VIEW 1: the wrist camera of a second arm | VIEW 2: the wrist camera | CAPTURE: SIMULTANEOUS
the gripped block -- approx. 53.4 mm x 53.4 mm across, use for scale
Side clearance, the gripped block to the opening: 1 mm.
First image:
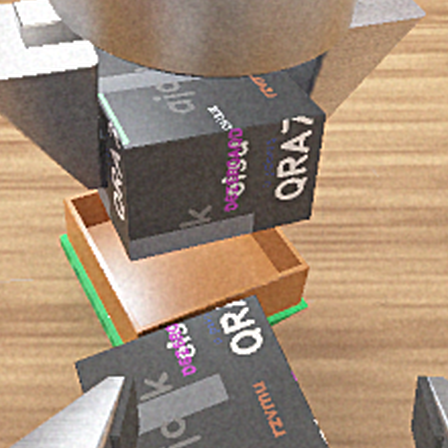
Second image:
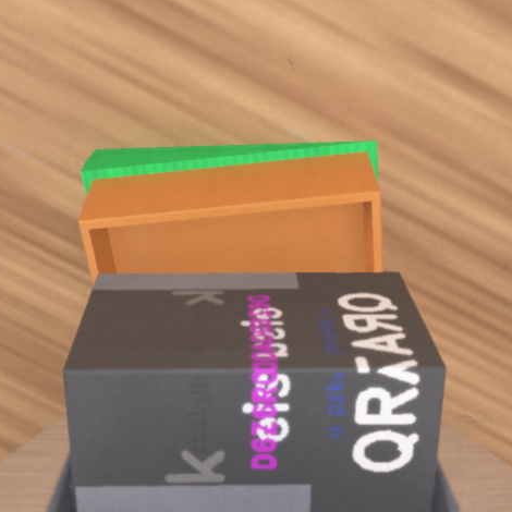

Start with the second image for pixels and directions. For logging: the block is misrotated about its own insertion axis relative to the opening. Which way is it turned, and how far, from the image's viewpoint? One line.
clockwise 6 degrees
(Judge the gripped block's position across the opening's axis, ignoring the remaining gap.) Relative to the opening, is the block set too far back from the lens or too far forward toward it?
Too far back from the lens, 1.1 mm.
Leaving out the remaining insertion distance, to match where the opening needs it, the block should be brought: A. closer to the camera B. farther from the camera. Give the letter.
A
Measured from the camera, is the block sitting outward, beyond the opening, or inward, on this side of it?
Outward
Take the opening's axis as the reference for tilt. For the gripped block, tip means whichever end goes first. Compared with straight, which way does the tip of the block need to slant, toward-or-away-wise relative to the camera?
Toward the camera
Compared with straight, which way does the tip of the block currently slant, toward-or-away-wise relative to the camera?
Away from the camera
